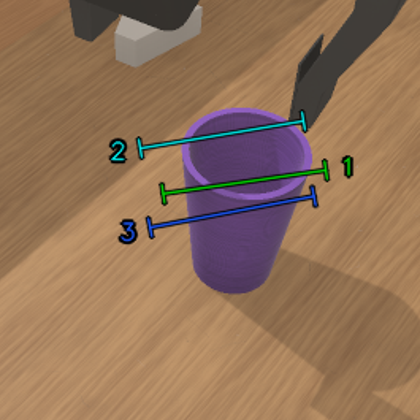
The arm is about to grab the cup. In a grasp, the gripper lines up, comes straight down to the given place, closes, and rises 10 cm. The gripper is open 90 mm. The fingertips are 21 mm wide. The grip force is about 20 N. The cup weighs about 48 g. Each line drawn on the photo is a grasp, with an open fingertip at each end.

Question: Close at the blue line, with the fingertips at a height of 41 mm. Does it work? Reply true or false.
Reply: true
